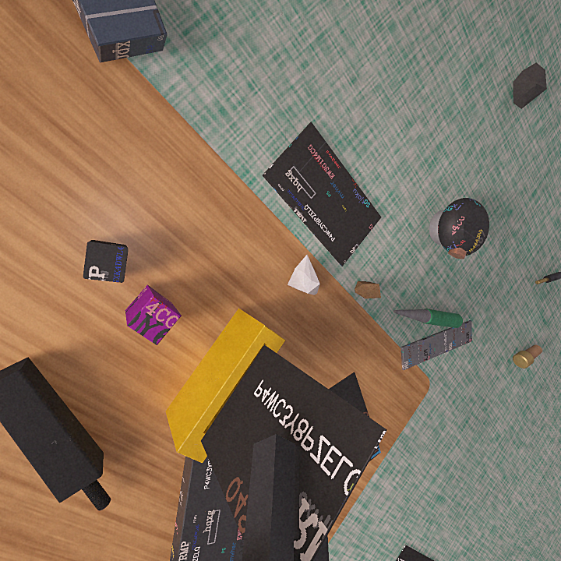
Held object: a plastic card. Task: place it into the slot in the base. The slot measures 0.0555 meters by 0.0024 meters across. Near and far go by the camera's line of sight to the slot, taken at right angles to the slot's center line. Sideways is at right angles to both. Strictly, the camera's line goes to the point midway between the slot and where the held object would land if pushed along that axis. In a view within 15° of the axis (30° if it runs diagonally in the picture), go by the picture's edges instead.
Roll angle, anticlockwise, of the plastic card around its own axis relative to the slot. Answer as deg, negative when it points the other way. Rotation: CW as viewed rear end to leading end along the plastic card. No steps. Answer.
0
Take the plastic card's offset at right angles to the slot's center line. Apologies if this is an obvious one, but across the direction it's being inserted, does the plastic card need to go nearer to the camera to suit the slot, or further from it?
further
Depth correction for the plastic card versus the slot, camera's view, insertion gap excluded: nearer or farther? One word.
farther
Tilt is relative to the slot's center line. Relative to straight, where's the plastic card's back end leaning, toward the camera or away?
It's leaning toward the camera.
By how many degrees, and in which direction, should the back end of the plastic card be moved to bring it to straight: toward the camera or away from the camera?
2°, away from the camera
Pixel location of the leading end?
[234, 391]
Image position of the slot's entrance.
[236, 387]
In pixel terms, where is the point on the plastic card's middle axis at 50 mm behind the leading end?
[277, 446]
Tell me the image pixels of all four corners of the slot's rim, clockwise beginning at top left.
[264, 343], [267, 345], [206, 434], [203, 432]
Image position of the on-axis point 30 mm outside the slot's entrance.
[257, 415]
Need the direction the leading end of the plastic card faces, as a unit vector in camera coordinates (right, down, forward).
[-0.43, -0.11, 0.89]
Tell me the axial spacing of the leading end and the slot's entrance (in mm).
12.5 mm
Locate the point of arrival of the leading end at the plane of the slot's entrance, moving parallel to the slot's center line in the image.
[226, 381]
